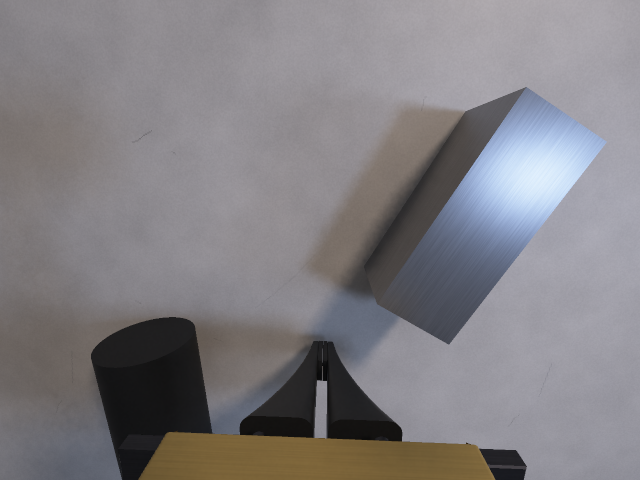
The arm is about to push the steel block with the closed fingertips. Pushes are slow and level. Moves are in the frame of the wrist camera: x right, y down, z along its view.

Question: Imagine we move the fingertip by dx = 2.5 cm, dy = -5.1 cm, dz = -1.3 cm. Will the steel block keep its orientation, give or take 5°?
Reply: No.
